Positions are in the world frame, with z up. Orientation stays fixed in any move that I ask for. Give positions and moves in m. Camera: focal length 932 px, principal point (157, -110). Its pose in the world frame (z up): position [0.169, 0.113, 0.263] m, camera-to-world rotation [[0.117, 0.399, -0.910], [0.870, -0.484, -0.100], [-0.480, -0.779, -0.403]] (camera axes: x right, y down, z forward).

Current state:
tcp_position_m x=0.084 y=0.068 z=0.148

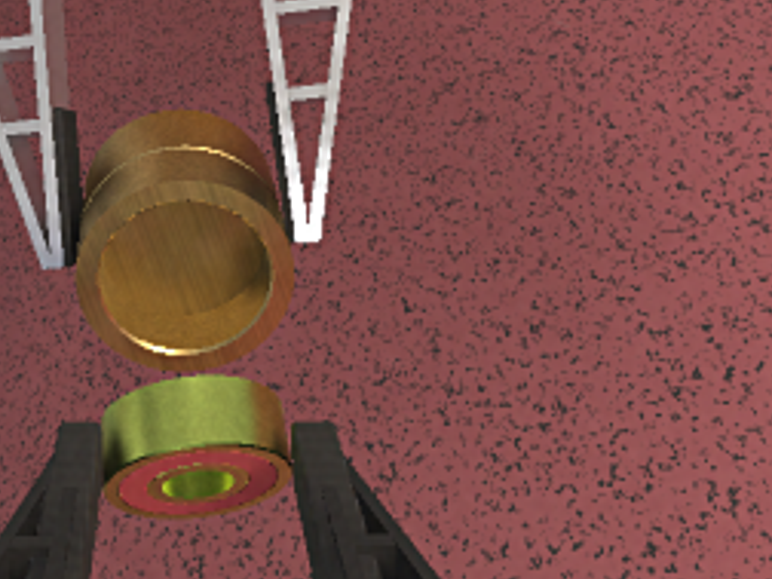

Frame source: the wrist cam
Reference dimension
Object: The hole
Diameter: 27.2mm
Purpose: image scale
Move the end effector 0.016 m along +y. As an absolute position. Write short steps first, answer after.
Now at x=0.084 y=0.068 z=0.148
Move by x=0.000 y=0.016 z=0.000
x: 0.084 + 0.000 = 0.084
y: 0.068 + 0.016 = 0.084
z: 0.148 + 0.000 = 0.148
=> x=0.084 y=0.084 z=0.148
